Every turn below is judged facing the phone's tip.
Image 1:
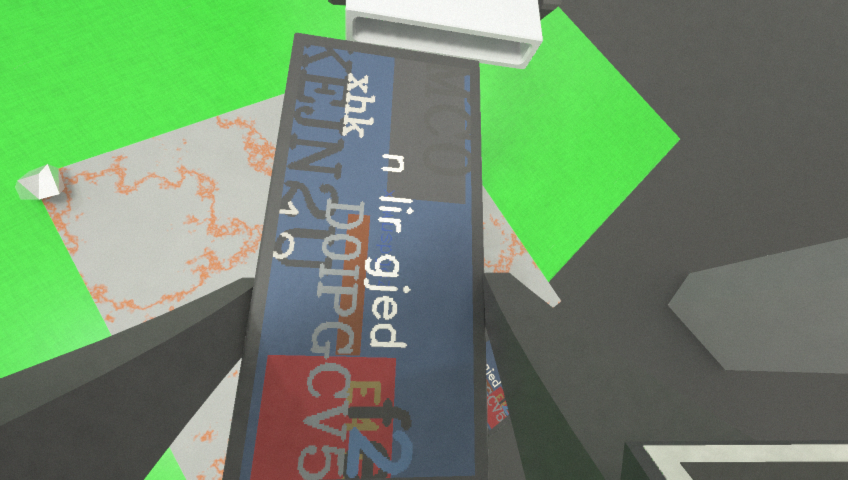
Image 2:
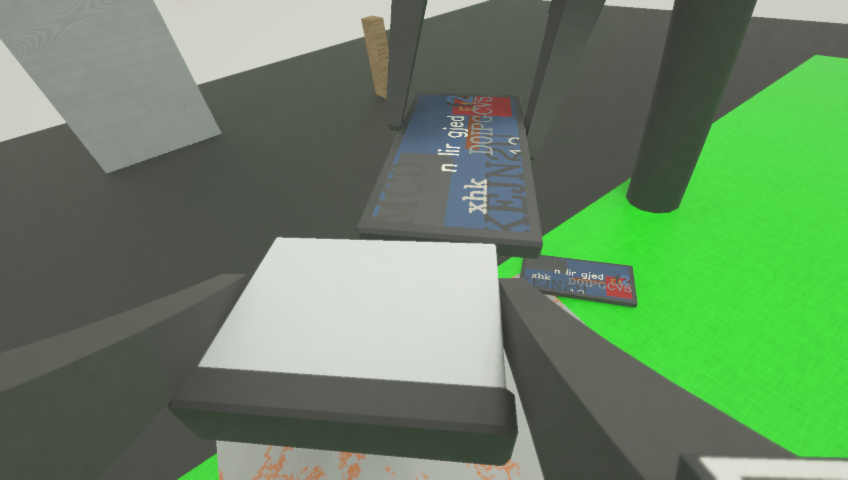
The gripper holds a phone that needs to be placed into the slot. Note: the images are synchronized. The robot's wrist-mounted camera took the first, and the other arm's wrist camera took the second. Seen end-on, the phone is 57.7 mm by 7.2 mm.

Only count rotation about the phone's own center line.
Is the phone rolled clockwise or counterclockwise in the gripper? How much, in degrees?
12 degrees counterclockwise
